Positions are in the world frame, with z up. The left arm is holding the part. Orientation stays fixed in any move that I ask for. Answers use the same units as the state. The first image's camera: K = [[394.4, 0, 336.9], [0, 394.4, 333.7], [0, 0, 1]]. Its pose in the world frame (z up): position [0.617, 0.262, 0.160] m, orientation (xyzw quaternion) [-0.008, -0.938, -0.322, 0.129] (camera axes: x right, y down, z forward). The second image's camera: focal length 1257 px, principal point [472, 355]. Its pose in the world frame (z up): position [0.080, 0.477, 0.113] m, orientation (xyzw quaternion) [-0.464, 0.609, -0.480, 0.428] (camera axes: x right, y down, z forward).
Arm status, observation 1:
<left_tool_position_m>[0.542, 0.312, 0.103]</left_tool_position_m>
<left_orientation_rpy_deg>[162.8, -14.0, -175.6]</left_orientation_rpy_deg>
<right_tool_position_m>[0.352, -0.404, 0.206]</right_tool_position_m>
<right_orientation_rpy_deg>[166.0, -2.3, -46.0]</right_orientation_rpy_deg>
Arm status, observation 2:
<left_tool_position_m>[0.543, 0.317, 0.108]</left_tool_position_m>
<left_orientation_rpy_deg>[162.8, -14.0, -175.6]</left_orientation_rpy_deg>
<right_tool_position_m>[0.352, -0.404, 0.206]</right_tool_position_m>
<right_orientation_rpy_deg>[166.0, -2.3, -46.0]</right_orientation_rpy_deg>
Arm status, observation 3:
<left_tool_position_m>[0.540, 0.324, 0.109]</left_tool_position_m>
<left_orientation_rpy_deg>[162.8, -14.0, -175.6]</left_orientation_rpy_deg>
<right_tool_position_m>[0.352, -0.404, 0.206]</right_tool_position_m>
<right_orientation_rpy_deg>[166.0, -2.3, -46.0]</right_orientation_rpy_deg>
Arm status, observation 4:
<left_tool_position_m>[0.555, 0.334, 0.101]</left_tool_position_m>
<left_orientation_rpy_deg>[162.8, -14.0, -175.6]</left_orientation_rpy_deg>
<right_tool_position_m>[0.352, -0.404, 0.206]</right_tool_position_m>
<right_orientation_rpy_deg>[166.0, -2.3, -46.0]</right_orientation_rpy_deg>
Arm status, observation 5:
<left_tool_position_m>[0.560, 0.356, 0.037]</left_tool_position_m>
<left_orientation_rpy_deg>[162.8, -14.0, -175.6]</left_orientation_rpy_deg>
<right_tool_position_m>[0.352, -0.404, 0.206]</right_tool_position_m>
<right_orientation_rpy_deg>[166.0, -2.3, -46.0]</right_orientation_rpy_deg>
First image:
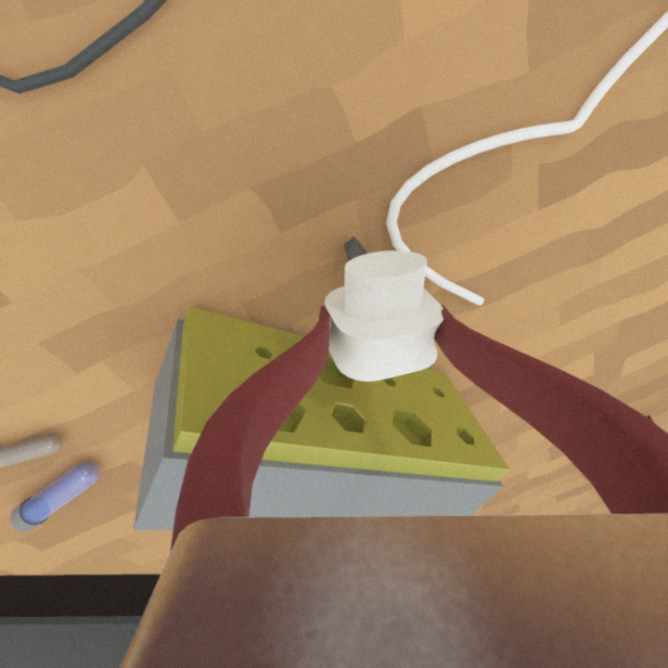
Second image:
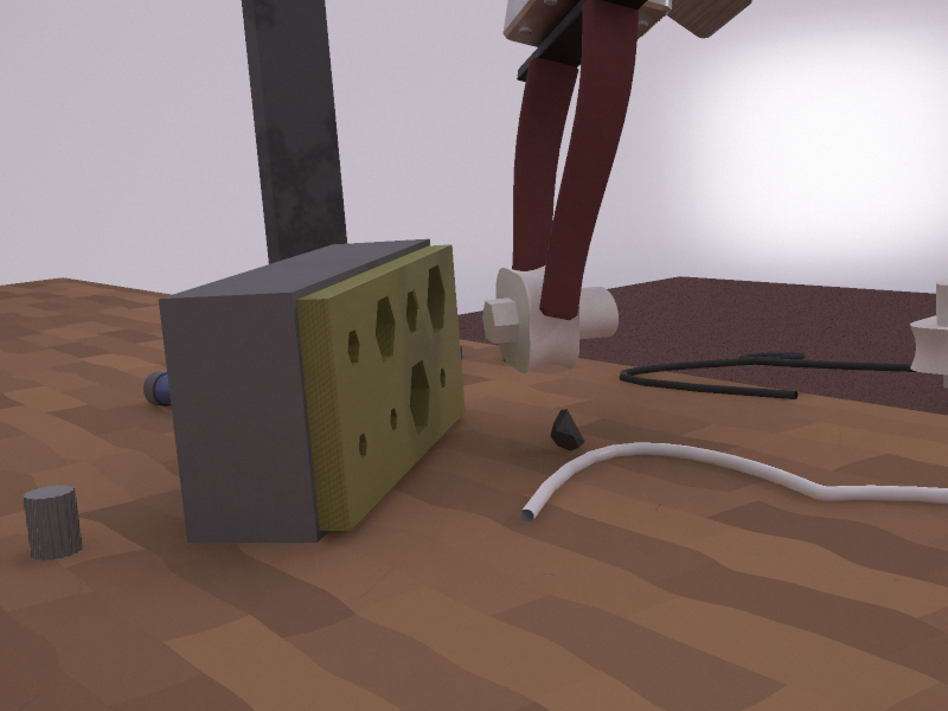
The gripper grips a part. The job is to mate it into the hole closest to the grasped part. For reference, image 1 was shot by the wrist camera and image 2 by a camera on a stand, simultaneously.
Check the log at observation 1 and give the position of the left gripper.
[0.542, 0.312, 0.103]
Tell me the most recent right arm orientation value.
[166.0, -2.3, -46.0]
